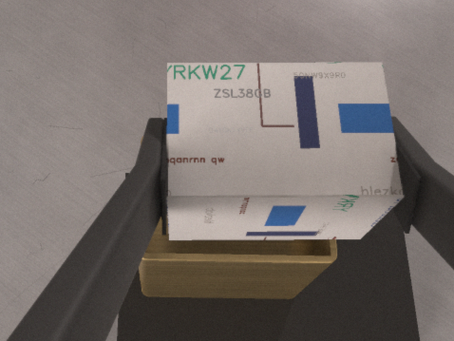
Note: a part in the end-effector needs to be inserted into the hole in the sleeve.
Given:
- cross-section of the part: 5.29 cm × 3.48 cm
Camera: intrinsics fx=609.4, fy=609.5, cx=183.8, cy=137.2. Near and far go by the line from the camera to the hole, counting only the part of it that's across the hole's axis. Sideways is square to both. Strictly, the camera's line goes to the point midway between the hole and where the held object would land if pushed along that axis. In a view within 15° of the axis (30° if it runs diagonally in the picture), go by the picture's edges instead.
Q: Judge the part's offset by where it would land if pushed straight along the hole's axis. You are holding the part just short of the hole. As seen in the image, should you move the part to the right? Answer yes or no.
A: No

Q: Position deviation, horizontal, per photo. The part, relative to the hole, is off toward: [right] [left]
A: Right

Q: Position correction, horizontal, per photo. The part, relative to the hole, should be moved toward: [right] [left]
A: Left

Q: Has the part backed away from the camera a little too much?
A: Yes

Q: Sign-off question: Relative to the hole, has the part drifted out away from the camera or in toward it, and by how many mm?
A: Out away from the camera, 3.3 mm
